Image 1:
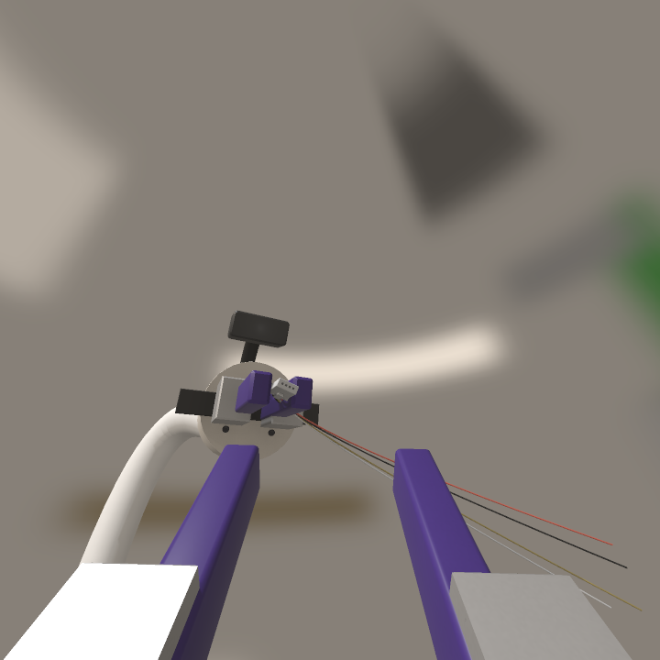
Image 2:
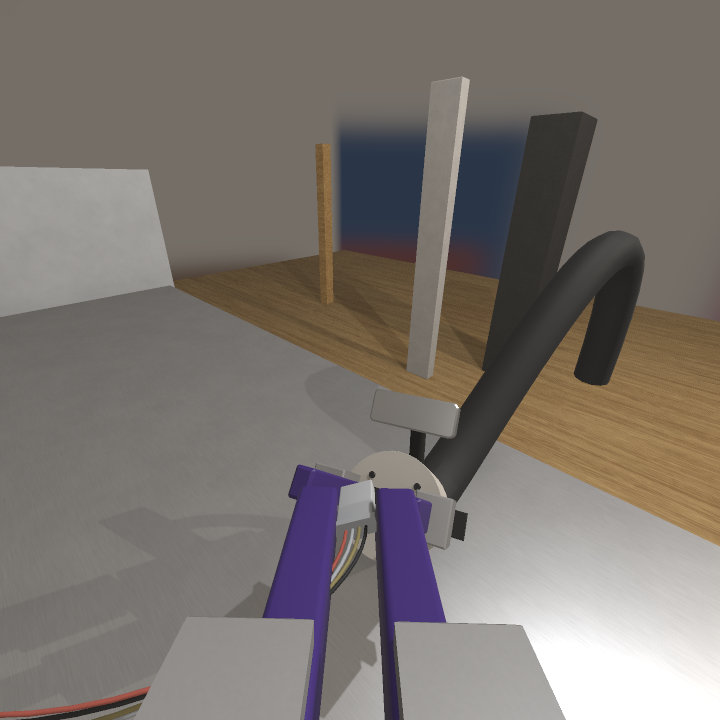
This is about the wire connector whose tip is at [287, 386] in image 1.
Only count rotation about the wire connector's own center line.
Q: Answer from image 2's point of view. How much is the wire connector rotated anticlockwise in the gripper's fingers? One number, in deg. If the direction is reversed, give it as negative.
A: +18
